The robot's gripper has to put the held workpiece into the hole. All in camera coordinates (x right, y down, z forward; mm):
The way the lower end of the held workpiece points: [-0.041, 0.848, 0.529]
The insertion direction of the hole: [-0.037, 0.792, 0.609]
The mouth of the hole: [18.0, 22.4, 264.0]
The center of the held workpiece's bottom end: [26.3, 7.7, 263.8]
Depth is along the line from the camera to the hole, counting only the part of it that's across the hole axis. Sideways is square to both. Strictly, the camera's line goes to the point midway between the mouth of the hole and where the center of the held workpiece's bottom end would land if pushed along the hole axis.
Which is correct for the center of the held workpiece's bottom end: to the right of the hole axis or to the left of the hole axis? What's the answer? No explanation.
Right

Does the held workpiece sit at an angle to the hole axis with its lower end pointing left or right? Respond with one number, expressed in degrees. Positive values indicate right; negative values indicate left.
+0.6

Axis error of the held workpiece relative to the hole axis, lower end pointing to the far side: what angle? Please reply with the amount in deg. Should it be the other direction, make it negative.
-5.5

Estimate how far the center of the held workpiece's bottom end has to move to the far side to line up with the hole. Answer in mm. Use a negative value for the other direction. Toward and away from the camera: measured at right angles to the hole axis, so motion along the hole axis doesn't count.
-9.8
